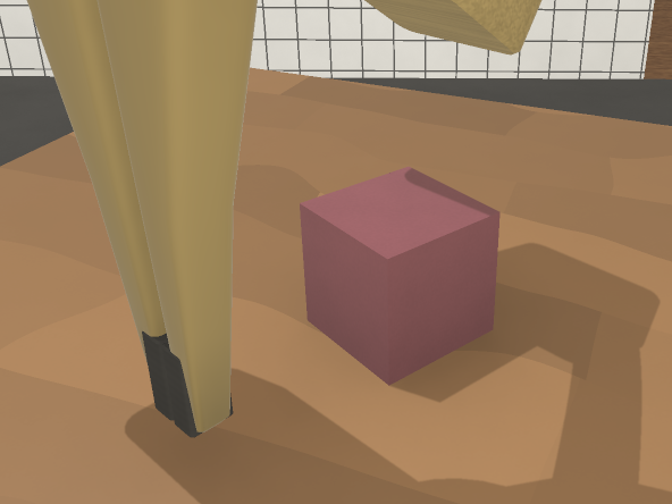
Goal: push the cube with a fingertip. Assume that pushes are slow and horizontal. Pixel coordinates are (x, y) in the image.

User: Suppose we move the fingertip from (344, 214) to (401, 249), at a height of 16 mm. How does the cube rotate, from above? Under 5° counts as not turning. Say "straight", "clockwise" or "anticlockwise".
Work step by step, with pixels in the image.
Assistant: In the image, it goes mostly right.
The center of mass is at (399, 268). Projected to the push's height, it's at (399, 279).
The push's line passes above the center of mass.
Pushing right, above the center of mass, turns it clockwise.
Answer: clockwise
